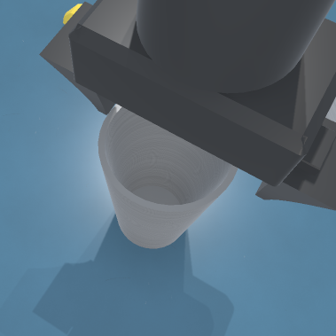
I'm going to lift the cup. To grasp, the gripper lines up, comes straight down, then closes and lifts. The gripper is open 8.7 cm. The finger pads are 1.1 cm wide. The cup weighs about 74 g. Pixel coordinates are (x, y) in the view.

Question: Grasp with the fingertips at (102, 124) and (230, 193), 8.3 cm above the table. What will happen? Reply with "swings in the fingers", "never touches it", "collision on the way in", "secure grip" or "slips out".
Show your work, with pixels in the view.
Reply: Way in: clear.
The fingers overlap it by 2.8 cm from their tips.
Width at the pads: 7.4 cm
Once gripped, the pads press on it head-on.
Weight: about 74 g
Center of mass: (158, 187), 0.7 cm horizontally from the middle of where it's gripped
The pads can hold that.
Answer: secure grip
